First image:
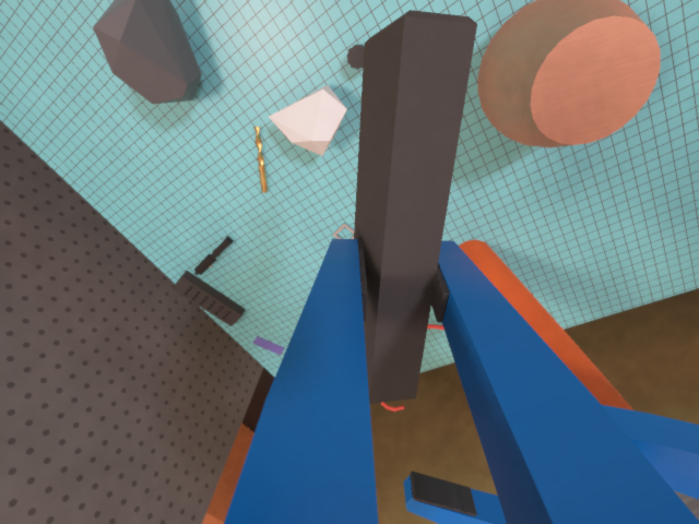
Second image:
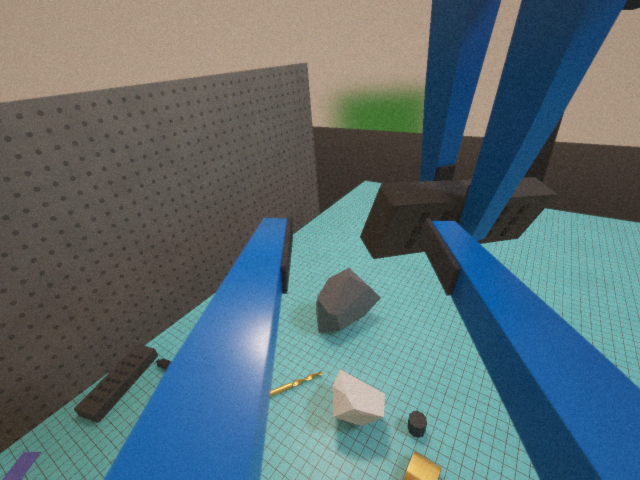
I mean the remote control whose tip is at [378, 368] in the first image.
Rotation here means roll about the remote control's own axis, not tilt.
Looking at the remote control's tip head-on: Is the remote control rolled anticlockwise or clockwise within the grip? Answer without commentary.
clockwise
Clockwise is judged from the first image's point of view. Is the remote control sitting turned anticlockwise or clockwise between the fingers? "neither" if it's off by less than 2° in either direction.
anticlockwise
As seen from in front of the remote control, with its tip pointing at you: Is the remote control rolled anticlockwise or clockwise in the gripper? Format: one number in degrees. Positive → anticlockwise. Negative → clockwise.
-10
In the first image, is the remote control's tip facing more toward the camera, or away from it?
away
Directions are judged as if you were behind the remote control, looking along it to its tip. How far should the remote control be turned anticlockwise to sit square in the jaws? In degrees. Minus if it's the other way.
-10
